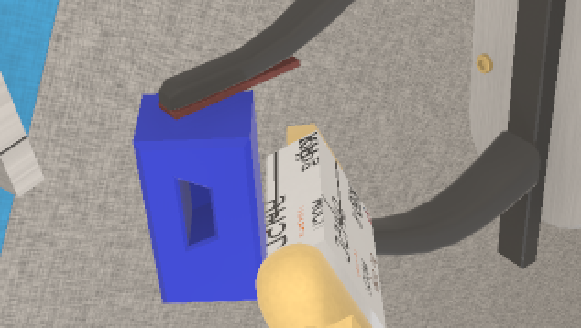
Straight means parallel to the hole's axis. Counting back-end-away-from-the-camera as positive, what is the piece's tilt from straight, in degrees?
-4 degrees

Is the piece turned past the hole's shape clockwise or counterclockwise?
counterclockwise

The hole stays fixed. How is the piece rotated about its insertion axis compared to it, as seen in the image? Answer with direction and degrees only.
counterclockwise 27 degrees

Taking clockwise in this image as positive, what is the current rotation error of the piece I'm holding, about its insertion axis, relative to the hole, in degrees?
-27°

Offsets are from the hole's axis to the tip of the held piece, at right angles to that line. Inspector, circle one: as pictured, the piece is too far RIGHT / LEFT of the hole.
Right

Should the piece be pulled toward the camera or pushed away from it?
pushed

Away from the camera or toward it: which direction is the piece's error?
Toward the camera.
